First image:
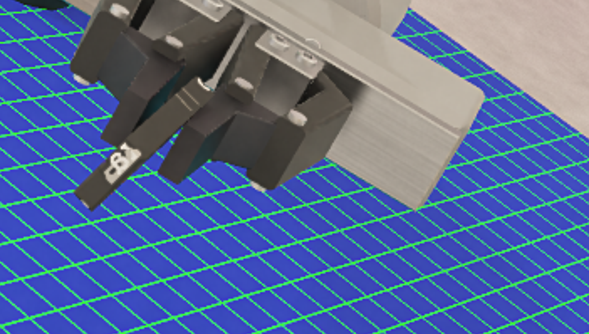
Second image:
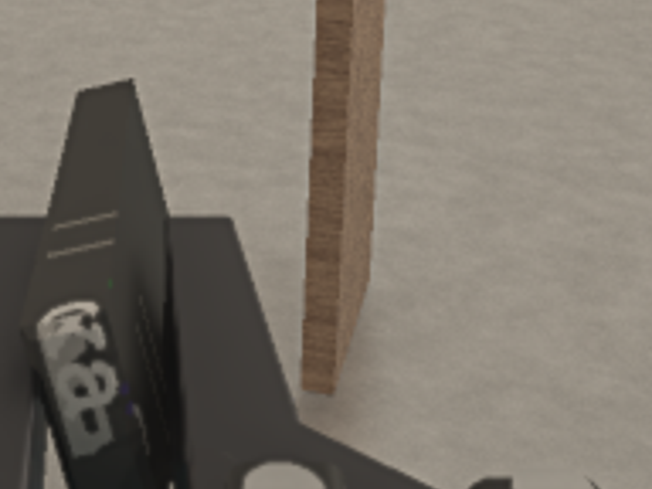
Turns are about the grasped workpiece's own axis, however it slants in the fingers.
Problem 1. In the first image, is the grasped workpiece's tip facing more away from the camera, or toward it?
Toward
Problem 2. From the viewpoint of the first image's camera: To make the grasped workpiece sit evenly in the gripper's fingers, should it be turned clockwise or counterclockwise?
Counterclockwise
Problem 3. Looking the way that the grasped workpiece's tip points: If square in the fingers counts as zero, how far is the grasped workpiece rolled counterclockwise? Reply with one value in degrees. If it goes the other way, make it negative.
15
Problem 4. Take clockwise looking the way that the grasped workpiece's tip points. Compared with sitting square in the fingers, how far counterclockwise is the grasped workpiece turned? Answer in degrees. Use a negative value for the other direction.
15
